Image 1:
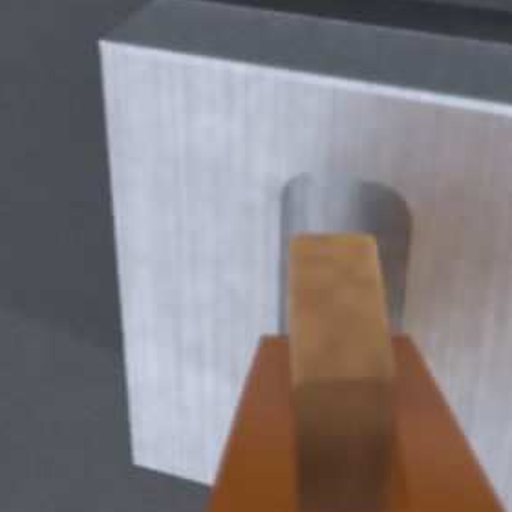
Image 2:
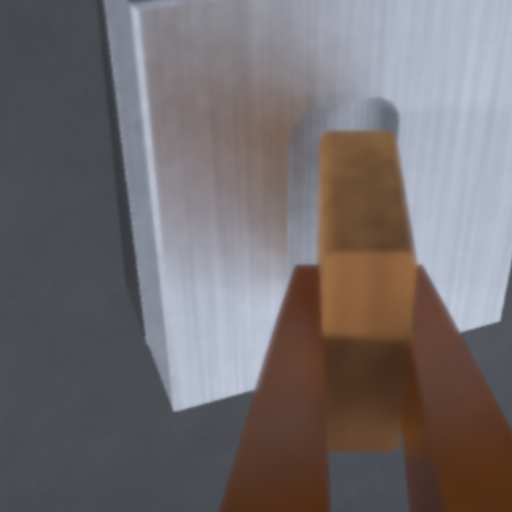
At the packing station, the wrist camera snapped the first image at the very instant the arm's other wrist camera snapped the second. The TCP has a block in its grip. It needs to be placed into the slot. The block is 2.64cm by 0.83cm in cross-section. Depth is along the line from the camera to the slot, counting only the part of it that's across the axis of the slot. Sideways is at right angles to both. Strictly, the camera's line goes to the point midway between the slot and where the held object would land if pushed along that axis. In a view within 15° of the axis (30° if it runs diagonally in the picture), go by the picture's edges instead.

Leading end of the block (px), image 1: (327, 342)
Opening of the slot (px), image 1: (339, 312)
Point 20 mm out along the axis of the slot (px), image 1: (271, 431)
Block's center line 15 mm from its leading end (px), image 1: (335, 445)
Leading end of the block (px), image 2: (353, 231)
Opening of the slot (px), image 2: (340, 219)
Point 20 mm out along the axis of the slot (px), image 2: (416, 329)
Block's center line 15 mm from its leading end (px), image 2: (361, 318)
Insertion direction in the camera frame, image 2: [-0.36, -0.59, 0.72]
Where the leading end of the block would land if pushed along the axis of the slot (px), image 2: (340, 212)
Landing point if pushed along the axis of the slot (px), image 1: (339, 321)
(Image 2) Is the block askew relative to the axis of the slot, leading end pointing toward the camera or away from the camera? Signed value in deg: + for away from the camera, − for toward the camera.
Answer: +12
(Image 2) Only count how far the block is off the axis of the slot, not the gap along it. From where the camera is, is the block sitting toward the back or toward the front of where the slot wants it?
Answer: front
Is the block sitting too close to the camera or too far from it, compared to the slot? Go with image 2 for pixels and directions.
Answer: Too close
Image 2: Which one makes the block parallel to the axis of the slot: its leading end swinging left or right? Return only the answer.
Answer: Left
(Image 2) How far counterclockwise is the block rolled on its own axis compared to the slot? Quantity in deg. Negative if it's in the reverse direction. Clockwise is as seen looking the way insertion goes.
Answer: 0
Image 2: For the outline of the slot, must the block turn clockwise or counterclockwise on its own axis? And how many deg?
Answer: 0°
